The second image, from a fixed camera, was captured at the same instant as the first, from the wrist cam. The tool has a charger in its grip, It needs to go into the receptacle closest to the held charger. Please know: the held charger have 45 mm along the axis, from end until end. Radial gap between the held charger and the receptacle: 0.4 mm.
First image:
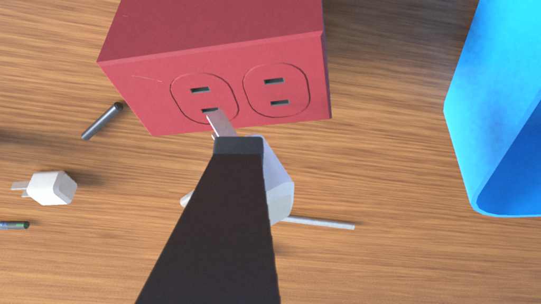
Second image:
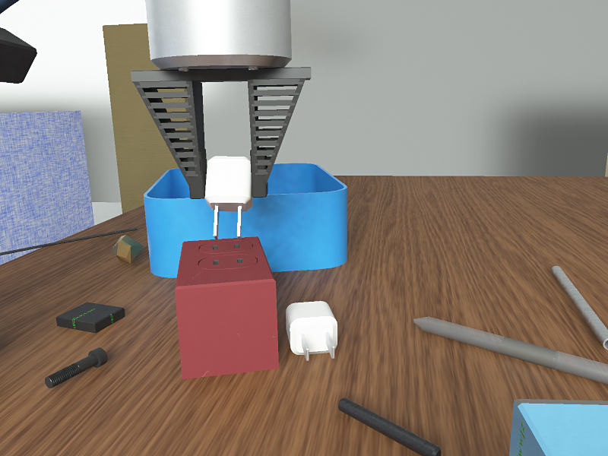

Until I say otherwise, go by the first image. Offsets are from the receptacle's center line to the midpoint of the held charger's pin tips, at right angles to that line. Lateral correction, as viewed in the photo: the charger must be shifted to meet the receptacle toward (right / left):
Left
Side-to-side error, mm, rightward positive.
5.4 mm
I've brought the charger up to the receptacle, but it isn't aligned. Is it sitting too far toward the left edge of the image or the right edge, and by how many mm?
The right edge, 5.4 mm
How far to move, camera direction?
1.9 mm away from the camera.
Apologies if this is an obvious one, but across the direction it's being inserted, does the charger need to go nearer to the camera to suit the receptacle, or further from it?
further
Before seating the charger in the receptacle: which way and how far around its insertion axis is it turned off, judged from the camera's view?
clockwise 9°
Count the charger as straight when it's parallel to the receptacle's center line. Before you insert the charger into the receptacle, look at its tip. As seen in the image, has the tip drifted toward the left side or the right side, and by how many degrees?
The left side, 30 degrees
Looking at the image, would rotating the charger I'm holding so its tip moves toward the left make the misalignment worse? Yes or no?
Yes
